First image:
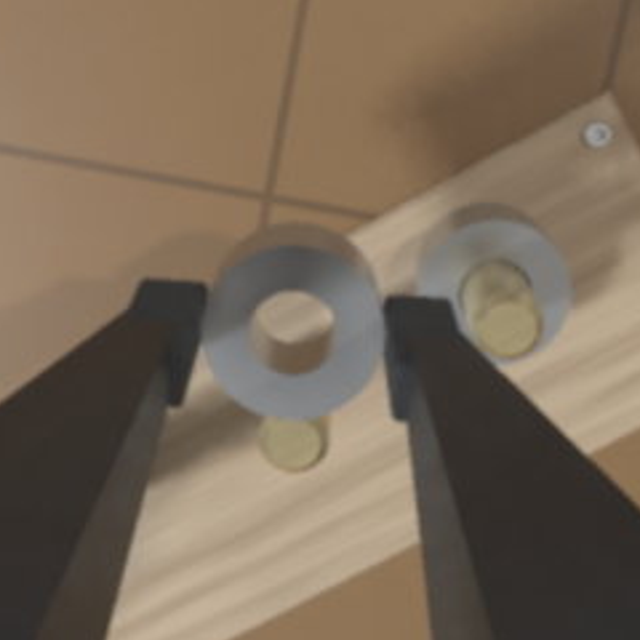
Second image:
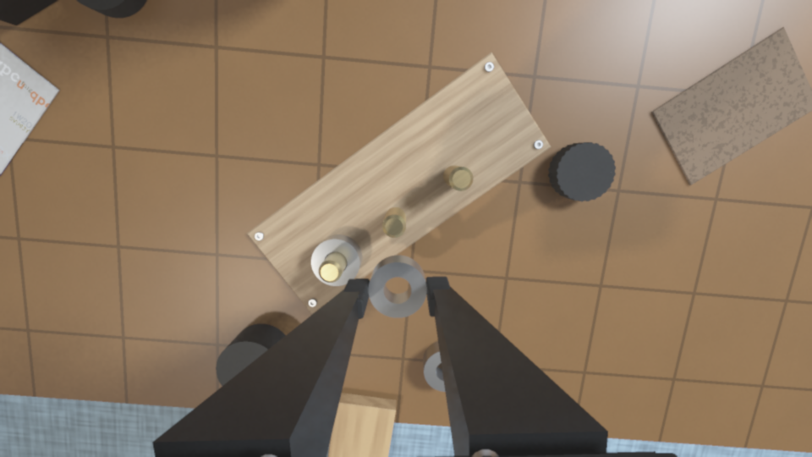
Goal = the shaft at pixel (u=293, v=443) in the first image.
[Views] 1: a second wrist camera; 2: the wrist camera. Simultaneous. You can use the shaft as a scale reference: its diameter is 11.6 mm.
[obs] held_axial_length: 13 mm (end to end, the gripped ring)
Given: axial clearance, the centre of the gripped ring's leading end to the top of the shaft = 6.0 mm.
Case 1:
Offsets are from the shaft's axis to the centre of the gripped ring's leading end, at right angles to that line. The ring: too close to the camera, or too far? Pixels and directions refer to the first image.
Too close
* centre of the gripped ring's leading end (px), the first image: (295, 304)
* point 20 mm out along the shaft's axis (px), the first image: (288, 504)
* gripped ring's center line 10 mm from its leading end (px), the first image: (293, 326)
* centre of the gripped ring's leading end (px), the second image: (398, 281)
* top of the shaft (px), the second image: (394, 226)
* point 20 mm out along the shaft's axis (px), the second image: (393, 235)
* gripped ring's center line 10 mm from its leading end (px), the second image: (397, 288)
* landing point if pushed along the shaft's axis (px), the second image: (398, 277)
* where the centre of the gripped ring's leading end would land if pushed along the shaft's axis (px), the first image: (296, 291)

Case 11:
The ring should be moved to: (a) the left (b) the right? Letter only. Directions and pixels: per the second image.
a

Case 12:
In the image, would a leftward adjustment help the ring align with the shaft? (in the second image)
Yes
